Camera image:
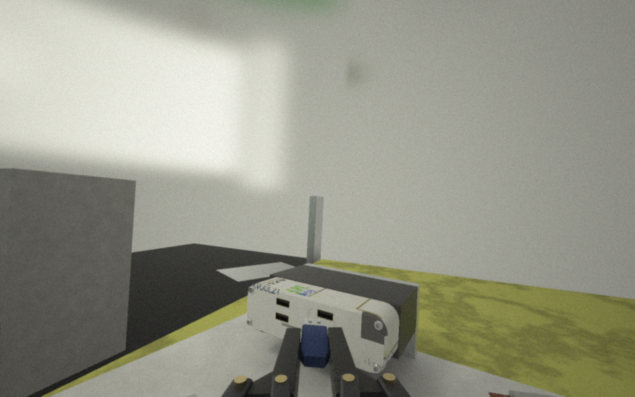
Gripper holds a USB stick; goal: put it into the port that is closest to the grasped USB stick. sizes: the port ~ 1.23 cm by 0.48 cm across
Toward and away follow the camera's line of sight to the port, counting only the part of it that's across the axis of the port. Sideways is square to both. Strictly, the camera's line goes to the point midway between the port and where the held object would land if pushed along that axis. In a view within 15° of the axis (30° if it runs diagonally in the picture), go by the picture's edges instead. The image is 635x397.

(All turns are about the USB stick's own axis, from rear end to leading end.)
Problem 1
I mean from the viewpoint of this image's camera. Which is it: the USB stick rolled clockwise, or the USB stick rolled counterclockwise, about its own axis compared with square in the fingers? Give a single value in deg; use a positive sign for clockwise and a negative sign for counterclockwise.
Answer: 5.6
